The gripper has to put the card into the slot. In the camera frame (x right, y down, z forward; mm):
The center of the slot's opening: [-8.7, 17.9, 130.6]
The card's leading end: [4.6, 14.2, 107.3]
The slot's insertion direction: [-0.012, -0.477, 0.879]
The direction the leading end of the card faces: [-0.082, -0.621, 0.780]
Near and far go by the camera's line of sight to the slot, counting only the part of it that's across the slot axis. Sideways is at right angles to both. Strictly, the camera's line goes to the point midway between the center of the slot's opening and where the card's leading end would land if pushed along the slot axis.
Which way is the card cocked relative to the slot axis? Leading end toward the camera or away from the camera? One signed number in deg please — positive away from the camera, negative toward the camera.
-10

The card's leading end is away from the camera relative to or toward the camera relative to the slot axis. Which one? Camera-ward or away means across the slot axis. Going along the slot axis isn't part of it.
Toward

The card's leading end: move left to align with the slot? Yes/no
Yes

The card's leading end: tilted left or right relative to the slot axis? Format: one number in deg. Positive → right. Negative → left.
-4
